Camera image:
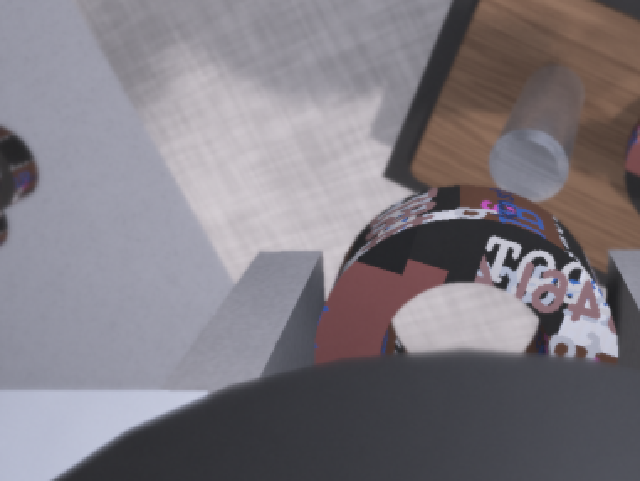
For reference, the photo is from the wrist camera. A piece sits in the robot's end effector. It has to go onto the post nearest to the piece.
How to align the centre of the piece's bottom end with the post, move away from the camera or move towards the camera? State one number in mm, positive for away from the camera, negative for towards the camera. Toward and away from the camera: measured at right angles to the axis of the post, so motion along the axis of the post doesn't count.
-2.6
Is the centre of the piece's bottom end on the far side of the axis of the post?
Yes
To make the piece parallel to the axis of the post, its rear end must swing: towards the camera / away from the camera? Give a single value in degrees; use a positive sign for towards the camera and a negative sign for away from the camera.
-11
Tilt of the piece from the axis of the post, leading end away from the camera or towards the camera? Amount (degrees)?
Away, 11 degrees
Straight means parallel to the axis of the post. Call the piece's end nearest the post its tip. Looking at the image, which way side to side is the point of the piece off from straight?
Left
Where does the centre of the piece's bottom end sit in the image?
[465, 310]
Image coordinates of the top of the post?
[526, 169]
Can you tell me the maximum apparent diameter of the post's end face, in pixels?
63 px
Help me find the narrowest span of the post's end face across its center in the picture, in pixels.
56 px
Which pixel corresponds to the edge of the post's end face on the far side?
[517, 195]
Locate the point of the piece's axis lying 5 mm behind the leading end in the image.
[465, 327]
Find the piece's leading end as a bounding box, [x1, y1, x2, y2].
[334, 184, 597, 425]
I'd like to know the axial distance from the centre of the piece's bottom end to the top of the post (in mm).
48.7 mm
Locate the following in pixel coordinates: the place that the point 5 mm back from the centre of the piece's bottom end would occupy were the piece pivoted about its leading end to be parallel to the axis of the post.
[457, 330]
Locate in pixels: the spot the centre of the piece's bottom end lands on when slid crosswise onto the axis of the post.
[479, 300]
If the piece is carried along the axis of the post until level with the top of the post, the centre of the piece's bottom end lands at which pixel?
[516, 177]
